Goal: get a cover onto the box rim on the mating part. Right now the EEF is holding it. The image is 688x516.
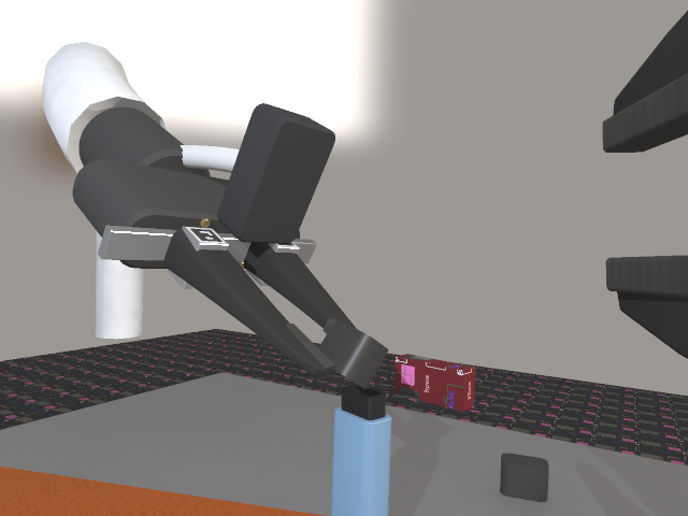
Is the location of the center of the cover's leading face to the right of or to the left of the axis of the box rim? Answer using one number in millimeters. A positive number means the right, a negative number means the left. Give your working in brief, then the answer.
Leading end at (338, 373), box rim at (363, 390)
Gap along the axis ≈ 9.7 mm
Pushed straight on, it lands at (337, 396)
Its miss has a component of 25.4 px to the left
Scale that way ≈ 2.28 px/mm
Offset = 25.4 / 2.28 = 11.1 mm
=> -11.1

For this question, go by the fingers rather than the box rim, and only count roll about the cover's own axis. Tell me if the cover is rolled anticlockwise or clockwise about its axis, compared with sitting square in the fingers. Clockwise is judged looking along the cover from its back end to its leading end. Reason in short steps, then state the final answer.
Across its leading end, its midline runs from (325, 365) to (350, 380)
Square in the fingers, that would run from (329, 367) to (347, 378)
So it's rolled about 15° clockwise
=> Clockwise

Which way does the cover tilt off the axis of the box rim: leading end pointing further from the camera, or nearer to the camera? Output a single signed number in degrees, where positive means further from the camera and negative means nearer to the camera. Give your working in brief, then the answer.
If it were straight, the cover would be seen about 77° from end-on
It's seen about 90° from end-on
Its back end leans 90 - 77 = 13° further from the camera, so its leading end points nearer to the camera
=> -13

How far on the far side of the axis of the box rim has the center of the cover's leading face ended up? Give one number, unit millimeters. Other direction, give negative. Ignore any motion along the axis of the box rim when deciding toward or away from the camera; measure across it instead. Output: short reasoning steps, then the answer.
Leading end at (338, 373), box rim at (363, 390)
Gap along the axis ≈ 9.7 mm
Pushed straight on, it lands at (337, 396)
Its miss has a component of 6.5 px nearer to the camera
Scale that way ≈ 0.63 px/mm
Offset = 6.5 / 0.63 = 10.3 mm
=> -10.3
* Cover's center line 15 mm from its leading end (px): (356, 343)
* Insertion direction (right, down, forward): [-0.04, 1.00, 0.00]
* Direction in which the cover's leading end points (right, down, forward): [-0.52, 0.83, -0.20]
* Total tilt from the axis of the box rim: 32°
